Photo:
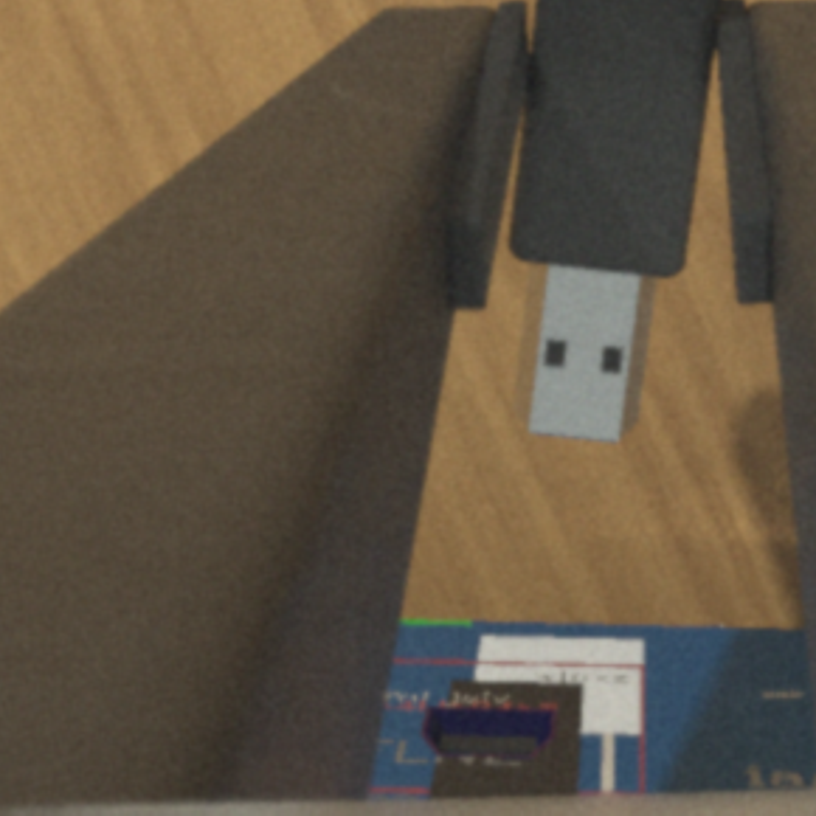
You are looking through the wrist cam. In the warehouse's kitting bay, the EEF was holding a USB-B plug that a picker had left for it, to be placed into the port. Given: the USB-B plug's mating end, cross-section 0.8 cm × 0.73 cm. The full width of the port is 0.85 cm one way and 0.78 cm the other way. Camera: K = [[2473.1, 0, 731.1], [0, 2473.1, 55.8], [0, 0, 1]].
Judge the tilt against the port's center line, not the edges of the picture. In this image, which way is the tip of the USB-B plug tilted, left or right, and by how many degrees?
Left, 5 degrees
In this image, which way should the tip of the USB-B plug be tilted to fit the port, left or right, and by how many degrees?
Right, 5 degrees
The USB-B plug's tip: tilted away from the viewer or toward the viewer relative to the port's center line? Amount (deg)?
10° away
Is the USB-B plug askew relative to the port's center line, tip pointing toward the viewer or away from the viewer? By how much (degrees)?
10° away
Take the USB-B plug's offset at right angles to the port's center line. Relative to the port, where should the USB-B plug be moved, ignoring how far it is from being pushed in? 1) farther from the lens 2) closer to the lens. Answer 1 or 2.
1
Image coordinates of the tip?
(575, 414)
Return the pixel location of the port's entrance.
(488, 731)
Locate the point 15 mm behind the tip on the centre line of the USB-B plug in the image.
(602, 195)
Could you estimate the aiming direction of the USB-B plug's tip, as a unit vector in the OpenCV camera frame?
[-0.13, 0.95, 0.29]
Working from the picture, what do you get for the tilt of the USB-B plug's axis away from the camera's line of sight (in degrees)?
65
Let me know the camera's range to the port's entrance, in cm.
17.5 cm
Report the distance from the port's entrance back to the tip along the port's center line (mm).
24
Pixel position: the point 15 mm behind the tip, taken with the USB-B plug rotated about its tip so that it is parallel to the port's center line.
(582, 183)
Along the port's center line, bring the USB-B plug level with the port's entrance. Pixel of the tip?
(563, 777)
